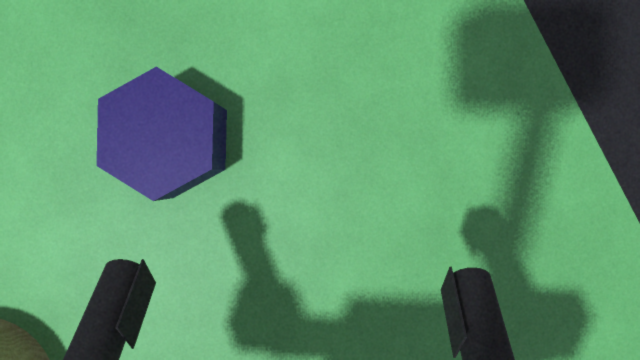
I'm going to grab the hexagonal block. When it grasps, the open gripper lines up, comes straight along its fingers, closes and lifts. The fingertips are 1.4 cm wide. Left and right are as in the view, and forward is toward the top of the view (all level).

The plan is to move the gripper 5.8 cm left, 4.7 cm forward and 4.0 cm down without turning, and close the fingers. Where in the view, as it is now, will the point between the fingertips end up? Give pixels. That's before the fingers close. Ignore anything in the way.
(162, 136)

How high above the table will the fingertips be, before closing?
1.9 cm

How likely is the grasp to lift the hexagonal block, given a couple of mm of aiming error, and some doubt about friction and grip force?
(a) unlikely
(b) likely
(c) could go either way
b
